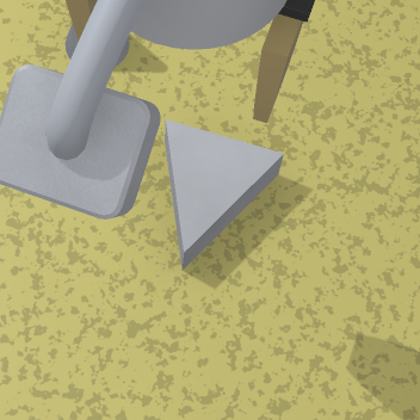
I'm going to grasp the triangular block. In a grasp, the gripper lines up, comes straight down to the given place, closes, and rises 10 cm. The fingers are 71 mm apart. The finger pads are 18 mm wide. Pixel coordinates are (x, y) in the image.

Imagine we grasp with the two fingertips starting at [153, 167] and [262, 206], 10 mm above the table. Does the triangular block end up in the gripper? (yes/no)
yes
